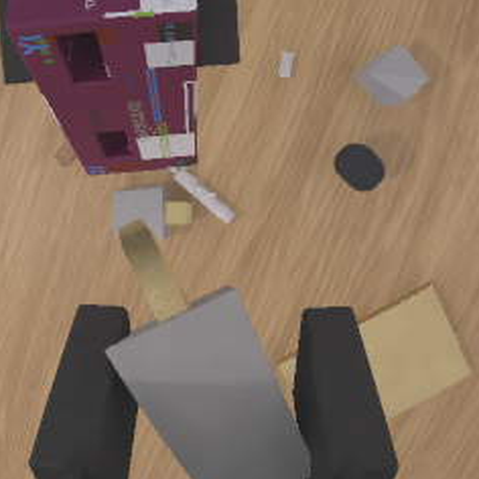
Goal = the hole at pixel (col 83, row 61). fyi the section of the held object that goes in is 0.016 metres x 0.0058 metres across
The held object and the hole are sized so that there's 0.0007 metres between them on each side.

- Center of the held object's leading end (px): (133, 226)
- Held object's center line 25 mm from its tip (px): (190, 341)
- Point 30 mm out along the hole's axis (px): (84, 220)
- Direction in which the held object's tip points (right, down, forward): [-0.45, -0.87, 0.18]
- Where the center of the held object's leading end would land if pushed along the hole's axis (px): (127, 102)
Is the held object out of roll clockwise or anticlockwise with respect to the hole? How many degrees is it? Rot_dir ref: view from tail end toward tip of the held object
2° anticlockwise
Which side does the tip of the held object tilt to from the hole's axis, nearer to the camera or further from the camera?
Nearer
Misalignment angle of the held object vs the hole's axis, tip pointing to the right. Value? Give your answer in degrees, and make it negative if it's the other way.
-21
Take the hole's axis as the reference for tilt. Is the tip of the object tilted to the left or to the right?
The tip is tilted to the left.
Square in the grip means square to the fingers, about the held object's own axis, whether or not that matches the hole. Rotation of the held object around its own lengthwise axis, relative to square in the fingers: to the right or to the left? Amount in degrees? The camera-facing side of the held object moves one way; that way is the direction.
3° right
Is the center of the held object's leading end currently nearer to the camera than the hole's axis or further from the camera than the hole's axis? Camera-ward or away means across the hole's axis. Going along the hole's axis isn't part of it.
Further
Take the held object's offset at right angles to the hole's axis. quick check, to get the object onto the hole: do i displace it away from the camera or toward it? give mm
toward the camera, 17.1 mm
